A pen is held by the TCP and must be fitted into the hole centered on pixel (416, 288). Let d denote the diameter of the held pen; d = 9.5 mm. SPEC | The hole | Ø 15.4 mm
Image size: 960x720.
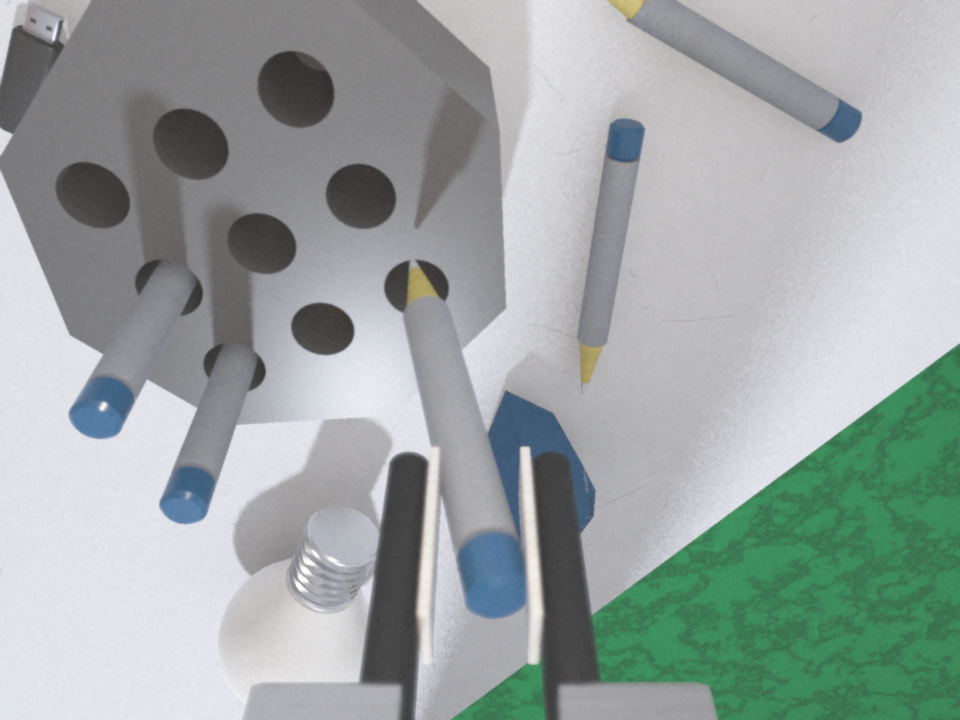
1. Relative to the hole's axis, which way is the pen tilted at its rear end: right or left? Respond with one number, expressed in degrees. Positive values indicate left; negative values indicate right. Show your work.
Leading end at (412, 259)
50 mm back along its center line: (450, 406)
If it were straight, that would be at (402, 398)
The difference has a component of 48.9 px right
At about 5.8 px/mm, that's 48.9 / 5.8 = 8.4 mm
Its rear end leans asin(8.4 / 50) = 10° that way, so its leading end points left
=> -10
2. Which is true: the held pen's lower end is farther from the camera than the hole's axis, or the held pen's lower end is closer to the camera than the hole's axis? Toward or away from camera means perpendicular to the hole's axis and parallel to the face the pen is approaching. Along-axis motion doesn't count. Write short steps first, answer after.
Leading end at (412, 259), hole at (416, 288)
Gap along the axis ≈ 6.1 mm
Pushed straight in, it lands at (413, 247)
Its miss has a component of 41.0 px closer to the camera
Scale that way ≈ 3.79 px/mm
Offset = 41.0 / 3.79 = 10.8 mm
=> Closer
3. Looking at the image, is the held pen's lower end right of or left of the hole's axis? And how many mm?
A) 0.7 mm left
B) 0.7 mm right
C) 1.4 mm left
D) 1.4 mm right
C
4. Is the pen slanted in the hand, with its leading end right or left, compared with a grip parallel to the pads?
Left
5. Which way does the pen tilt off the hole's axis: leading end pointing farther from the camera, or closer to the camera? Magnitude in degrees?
2° closer
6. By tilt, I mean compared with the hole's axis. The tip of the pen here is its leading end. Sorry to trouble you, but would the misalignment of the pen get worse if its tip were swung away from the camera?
No
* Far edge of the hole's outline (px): (414, 315)
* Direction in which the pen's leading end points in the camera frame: [-0.20, -0.61, 0.77]
